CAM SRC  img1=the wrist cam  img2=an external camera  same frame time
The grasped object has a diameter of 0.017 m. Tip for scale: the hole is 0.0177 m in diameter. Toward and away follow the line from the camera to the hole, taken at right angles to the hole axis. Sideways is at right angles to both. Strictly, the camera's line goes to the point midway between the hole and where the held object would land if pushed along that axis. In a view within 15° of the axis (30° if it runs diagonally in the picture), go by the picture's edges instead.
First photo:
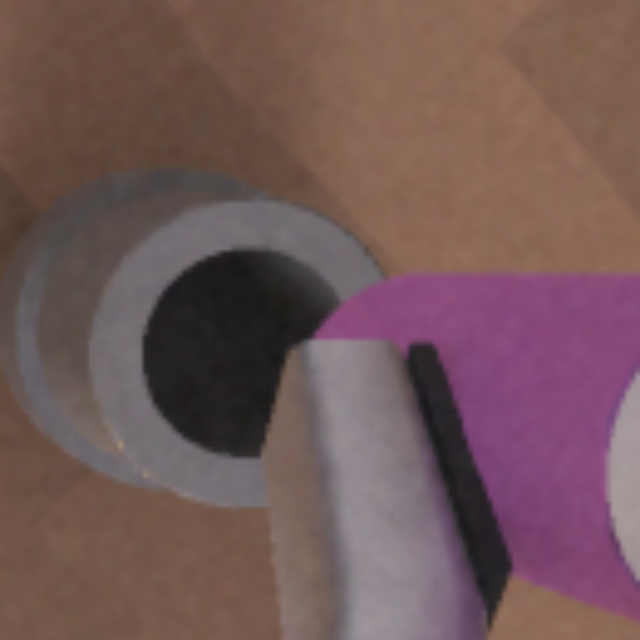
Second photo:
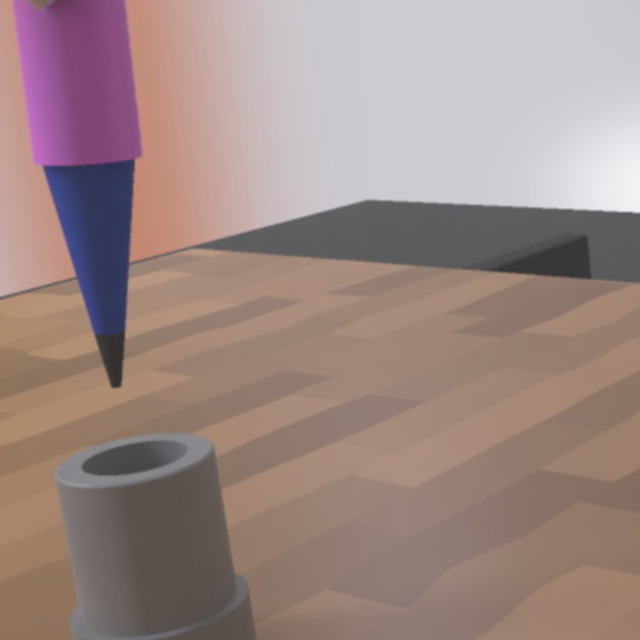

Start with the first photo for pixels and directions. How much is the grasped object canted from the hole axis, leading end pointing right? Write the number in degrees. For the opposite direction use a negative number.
1
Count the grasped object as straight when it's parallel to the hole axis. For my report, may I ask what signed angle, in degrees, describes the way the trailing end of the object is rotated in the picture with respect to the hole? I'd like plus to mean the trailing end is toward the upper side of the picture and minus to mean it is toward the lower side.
+3°
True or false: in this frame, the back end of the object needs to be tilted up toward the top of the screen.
False
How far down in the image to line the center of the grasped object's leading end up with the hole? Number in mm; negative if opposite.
-1
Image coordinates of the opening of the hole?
(247, 353)
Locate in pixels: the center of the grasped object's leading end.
(286, 378)
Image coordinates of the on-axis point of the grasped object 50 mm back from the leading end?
(480, 413)
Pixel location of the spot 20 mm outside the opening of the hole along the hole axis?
(310, 373)
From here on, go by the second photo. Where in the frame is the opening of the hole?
(135, 457)
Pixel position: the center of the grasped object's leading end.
(116, 386)
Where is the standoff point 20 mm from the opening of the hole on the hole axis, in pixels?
(115, 346)
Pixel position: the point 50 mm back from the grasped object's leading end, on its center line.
(80, 91)
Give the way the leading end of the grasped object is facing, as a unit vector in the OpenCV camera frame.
[0.04, 0.97, 0.22]
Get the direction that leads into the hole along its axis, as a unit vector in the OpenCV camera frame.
[0.08, 0.96, 0.25]
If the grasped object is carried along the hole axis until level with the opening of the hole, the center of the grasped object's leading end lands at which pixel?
(129, 458)
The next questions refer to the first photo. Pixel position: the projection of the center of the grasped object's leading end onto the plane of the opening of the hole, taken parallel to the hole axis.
(246, 365)
